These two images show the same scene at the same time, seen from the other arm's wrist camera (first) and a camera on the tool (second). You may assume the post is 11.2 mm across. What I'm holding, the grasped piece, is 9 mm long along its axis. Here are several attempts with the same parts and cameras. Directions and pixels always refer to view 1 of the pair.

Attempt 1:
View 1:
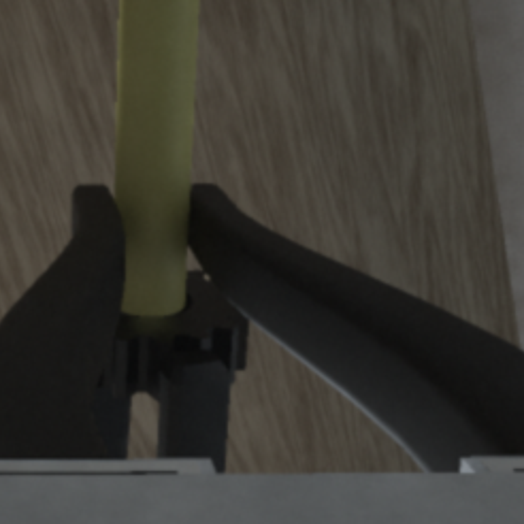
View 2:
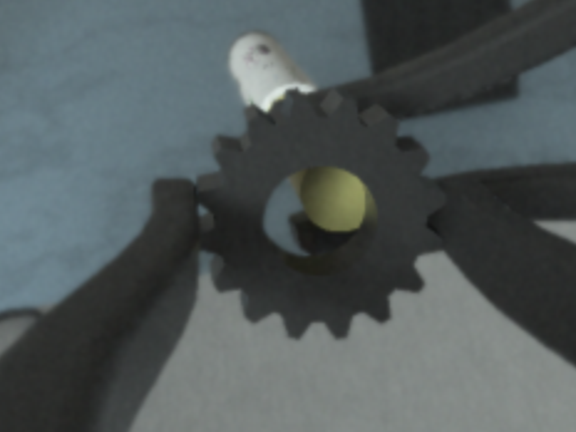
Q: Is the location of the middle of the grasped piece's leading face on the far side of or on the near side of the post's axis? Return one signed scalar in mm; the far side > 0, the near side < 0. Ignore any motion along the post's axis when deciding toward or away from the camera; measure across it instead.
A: +4.3
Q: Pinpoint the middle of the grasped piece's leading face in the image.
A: [146, 298]
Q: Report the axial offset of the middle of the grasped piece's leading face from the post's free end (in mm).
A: 1.4 mm

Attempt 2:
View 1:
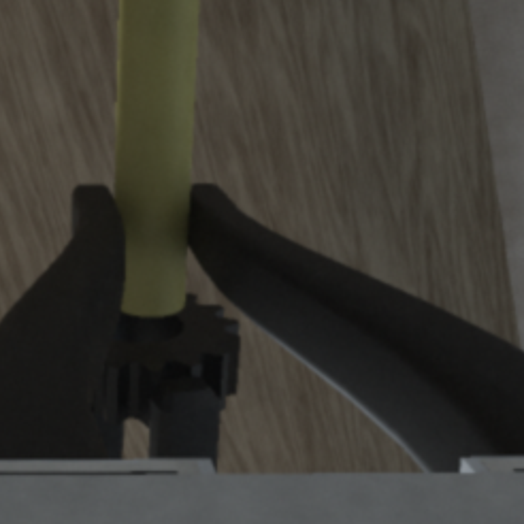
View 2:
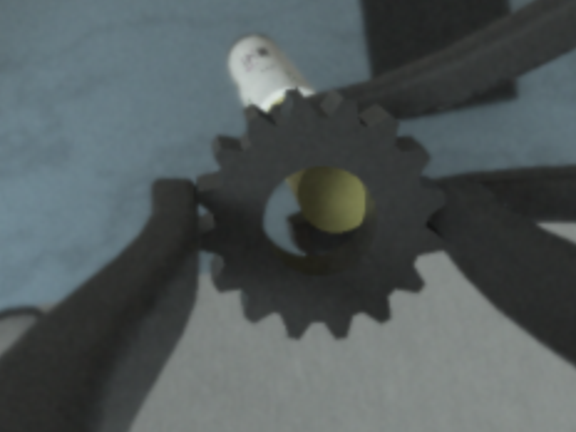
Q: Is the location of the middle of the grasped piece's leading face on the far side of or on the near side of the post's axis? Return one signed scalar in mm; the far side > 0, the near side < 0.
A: +4.0
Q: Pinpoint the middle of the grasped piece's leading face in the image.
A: [137, 323]
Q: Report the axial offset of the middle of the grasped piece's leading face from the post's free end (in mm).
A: 5.6 mm

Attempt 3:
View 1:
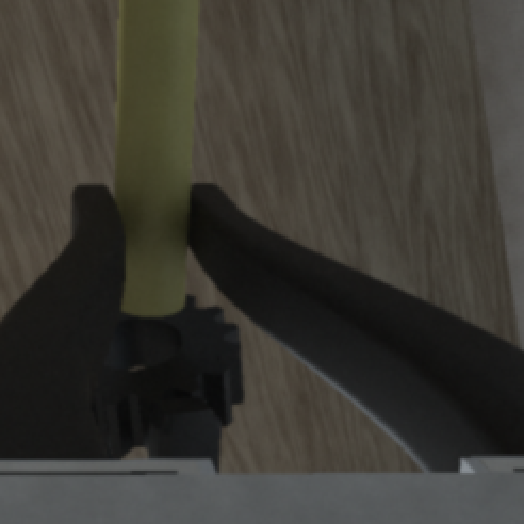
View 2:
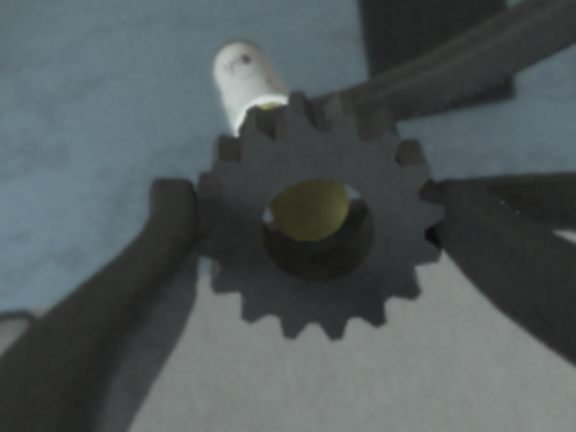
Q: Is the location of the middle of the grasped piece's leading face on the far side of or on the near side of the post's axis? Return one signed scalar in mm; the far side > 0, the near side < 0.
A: -0.6
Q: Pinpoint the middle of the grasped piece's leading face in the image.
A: [135, 342]
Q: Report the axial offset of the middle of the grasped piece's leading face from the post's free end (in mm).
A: 6.8 mm

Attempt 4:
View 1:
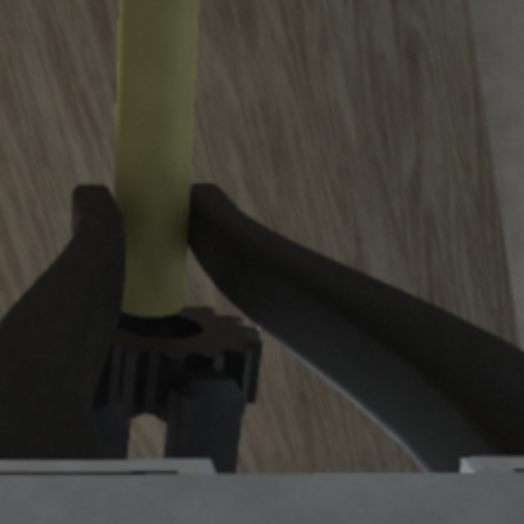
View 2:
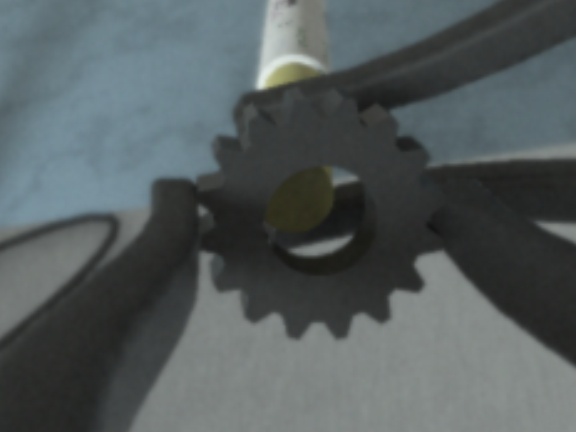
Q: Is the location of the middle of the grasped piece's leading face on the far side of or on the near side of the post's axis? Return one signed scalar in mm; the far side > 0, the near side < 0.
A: -2.3
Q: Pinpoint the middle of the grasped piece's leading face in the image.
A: [155, 323]
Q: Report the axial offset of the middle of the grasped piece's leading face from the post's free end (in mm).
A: 2.6 mm
